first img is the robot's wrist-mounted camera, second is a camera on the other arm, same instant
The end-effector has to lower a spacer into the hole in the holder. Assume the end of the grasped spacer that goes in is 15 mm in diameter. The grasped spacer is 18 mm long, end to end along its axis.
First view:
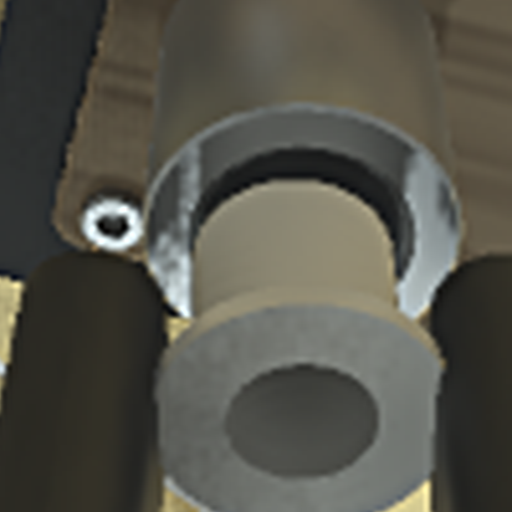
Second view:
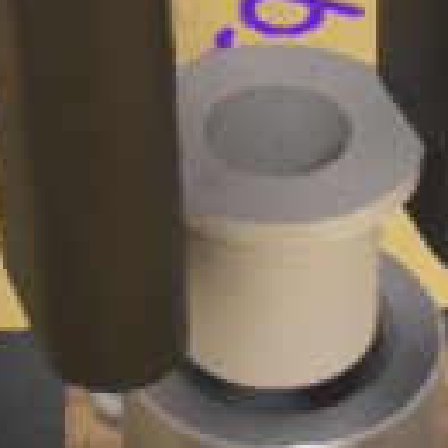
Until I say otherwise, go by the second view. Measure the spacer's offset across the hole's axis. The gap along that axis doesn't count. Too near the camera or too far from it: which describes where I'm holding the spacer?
Too near the camera.

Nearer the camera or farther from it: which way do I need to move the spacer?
Farther from it.

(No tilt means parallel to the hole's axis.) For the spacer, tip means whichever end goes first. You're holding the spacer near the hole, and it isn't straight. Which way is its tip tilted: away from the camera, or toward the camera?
toward

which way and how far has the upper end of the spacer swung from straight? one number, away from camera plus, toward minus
+2°
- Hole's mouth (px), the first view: x=301, y=240
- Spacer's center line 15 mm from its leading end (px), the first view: x=300, y=397
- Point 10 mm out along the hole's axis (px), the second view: x=279, y=231

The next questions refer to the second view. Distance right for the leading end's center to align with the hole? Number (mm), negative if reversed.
+0.5
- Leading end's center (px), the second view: x=272, y=317
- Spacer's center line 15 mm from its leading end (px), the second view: x=276, y=158
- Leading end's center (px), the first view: x=292, y=263
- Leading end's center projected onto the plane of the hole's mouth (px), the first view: x=291, y=245

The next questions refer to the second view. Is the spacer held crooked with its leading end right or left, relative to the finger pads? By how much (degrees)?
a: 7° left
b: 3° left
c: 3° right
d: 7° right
b
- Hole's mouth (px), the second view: x=279, y=330
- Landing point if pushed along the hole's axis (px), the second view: x=273, y=337
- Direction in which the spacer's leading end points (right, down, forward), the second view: [0.04, 0.77, 0.64]
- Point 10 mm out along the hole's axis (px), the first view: x=303, y=327

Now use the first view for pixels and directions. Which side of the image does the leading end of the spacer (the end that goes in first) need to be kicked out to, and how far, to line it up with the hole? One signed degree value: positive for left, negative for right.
-2°
